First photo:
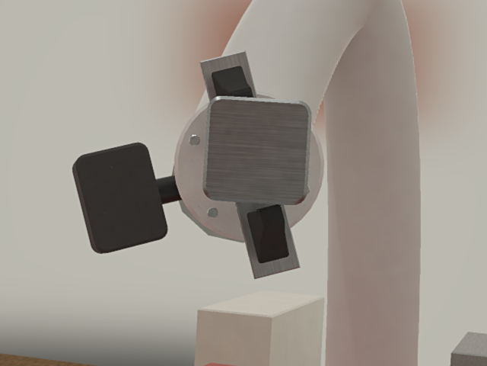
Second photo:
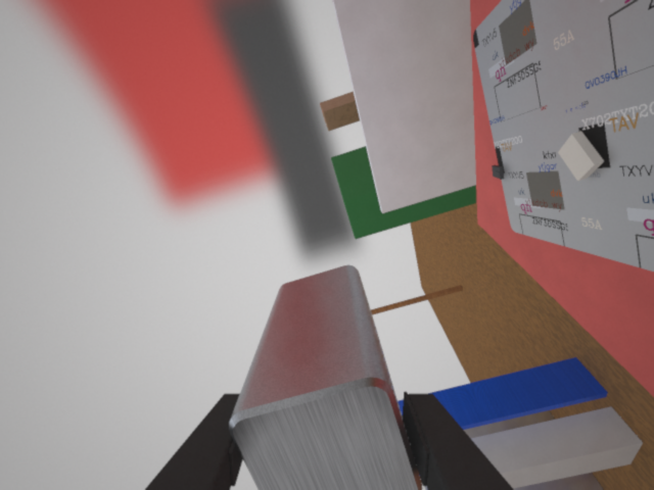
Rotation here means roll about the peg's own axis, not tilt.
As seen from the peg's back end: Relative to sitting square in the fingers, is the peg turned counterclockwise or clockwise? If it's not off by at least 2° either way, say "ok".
counterclockwise
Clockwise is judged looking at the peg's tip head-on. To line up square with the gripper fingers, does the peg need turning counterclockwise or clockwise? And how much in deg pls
18° counterclockwise
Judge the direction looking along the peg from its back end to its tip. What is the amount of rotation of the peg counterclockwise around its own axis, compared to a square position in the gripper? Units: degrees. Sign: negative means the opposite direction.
18
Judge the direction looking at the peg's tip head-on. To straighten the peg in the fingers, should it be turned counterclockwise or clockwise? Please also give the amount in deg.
18° counterclockwise
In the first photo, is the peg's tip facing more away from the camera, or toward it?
toward
